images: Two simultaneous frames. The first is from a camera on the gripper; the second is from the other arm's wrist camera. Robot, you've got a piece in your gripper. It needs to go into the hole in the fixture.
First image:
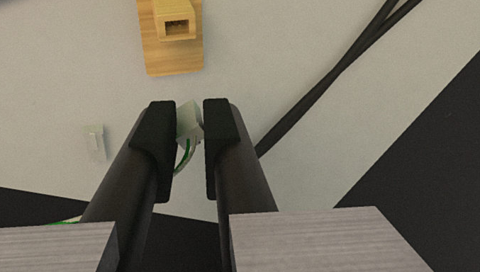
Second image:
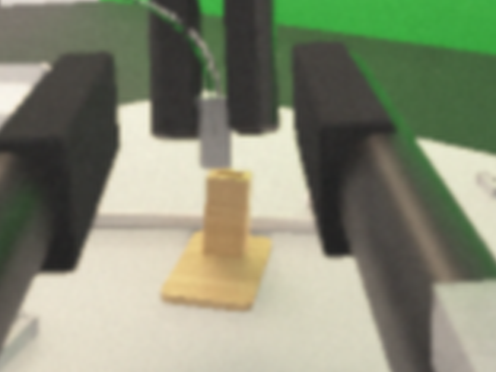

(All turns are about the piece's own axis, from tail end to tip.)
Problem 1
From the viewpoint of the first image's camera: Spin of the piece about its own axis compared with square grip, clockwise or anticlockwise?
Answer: anticlockwise
